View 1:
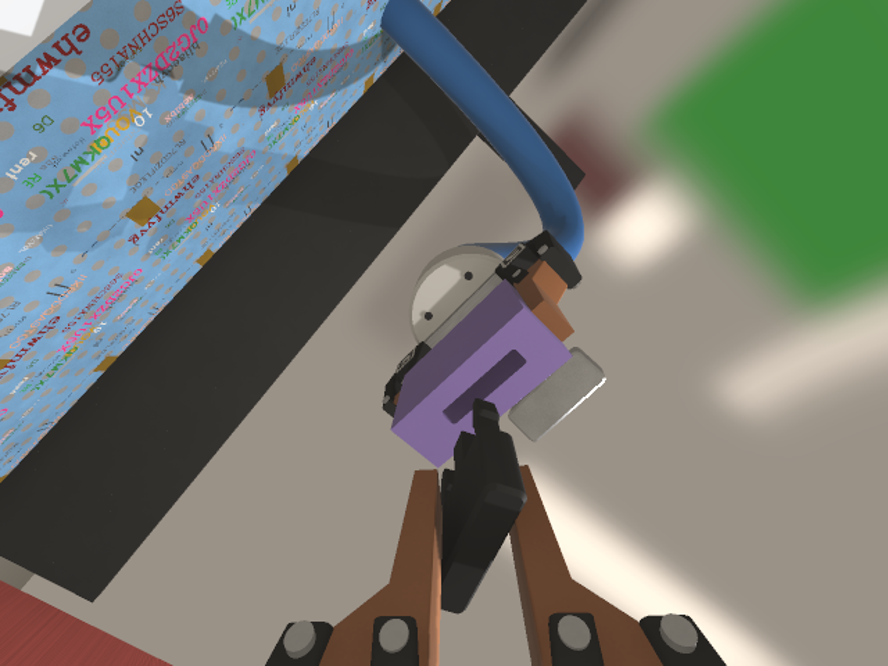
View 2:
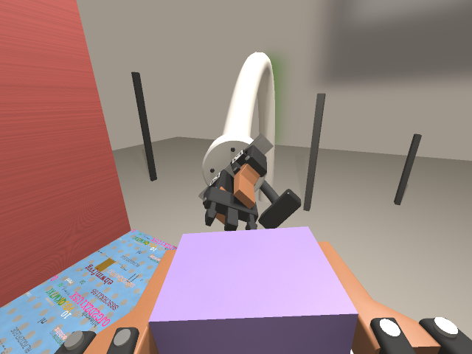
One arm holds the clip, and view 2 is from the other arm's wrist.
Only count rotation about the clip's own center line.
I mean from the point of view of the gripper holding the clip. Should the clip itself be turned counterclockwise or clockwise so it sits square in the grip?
counterclockwise
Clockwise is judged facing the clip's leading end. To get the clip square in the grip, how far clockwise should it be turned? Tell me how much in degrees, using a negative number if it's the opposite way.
+24
